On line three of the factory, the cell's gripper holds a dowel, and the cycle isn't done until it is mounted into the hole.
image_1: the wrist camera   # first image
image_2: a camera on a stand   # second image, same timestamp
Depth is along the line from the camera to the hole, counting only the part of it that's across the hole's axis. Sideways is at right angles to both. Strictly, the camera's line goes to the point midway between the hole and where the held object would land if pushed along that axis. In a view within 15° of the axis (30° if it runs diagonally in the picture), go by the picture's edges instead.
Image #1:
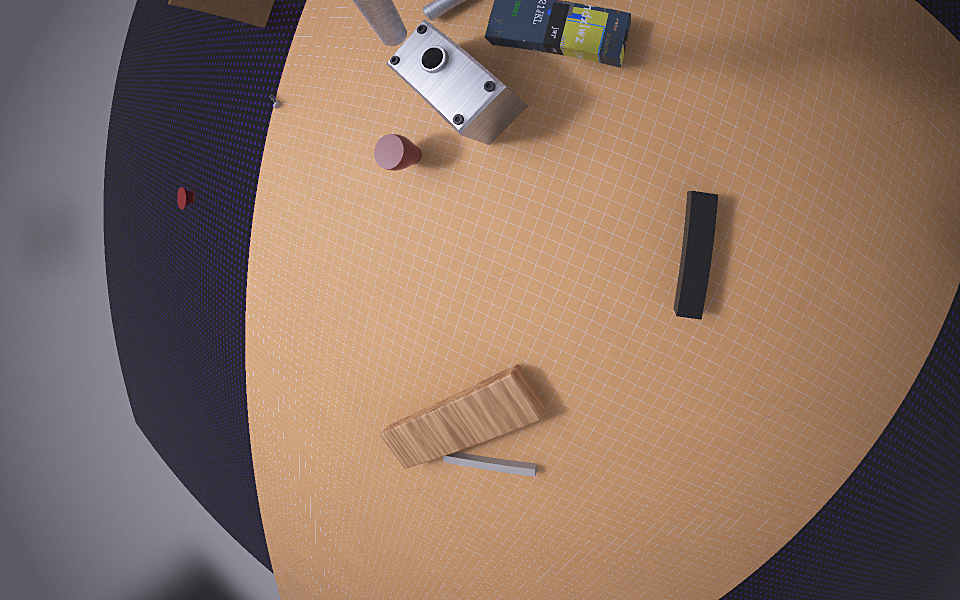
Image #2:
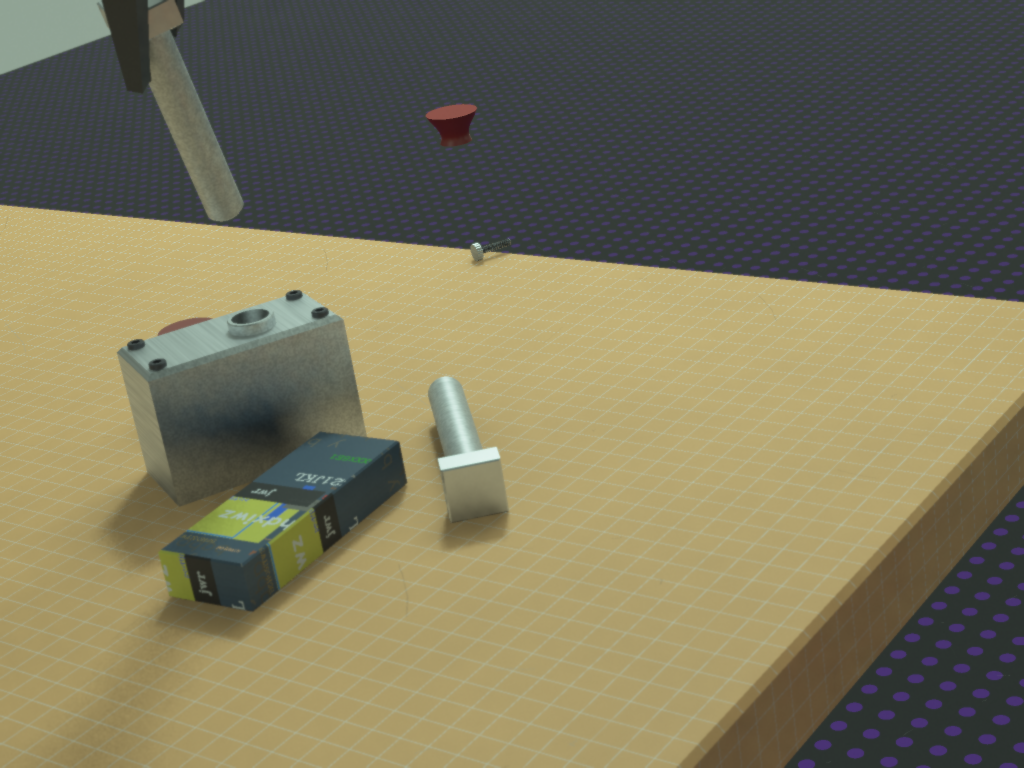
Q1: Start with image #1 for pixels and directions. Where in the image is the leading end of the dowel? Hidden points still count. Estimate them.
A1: [394, 35]
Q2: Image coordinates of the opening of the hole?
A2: [432, 58]
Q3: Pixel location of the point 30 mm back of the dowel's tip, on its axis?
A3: [376, 6]
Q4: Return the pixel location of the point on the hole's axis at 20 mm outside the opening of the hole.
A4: [412, 46]
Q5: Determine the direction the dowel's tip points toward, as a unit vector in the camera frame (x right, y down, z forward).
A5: [0.00, -0.28, 0.96]
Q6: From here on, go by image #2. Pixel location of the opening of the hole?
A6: [250, 316]
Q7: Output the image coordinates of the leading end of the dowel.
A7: [226, 211]
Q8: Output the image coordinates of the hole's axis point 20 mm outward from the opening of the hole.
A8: [237, 258]
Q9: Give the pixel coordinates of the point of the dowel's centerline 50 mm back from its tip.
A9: [169, 81]
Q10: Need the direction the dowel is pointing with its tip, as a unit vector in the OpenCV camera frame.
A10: [0.23, 0.71, 0.67]
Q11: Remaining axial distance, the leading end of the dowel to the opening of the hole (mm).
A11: 36 mm
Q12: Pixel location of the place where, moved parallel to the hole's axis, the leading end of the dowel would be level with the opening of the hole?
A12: [249, 316]
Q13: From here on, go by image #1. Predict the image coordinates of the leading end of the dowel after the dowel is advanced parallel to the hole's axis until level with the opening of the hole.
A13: [432, 58]
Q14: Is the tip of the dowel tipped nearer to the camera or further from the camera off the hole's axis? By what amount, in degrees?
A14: further, 16.0°
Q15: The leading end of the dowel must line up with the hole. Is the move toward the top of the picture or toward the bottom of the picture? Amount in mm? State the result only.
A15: 0 mm
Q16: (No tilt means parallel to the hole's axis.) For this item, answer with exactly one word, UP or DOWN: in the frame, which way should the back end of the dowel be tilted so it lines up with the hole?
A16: DOWN
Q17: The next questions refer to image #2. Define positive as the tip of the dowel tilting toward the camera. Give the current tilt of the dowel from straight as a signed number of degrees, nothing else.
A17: -18.1
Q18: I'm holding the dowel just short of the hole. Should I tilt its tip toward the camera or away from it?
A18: Toward the camera.
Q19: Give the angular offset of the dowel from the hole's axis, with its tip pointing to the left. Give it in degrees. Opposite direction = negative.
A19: -9.3
